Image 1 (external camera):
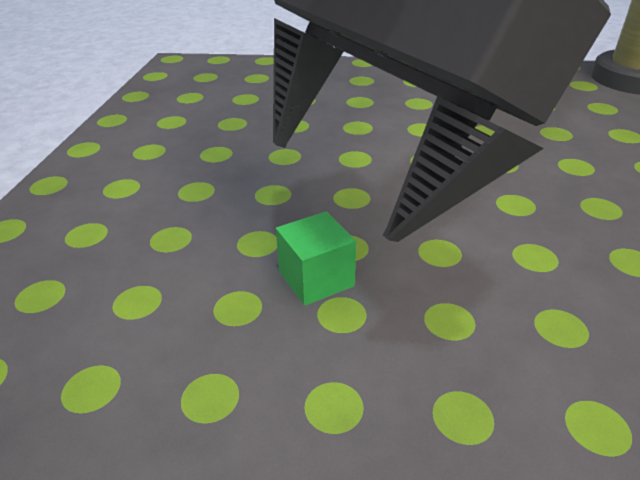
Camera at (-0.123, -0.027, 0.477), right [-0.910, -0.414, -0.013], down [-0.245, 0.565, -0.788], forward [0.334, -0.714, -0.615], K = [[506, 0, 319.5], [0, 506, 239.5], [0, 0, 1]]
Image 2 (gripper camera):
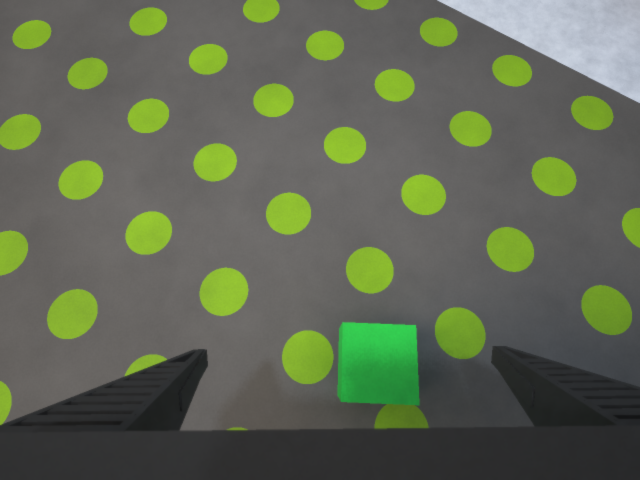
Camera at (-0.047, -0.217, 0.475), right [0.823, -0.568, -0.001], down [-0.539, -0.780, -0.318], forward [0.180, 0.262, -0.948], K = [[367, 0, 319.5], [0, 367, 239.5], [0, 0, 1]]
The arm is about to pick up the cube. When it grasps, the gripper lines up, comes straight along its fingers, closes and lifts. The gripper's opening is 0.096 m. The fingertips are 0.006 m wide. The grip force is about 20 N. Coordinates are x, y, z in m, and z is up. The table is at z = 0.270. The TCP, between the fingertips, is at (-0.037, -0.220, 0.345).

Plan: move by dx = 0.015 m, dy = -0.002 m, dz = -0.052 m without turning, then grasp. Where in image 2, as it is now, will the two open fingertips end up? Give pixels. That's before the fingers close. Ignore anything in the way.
(269, 343) and (470, 341)

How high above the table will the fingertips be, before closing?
0.024 m

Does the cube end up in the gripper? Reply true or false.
true
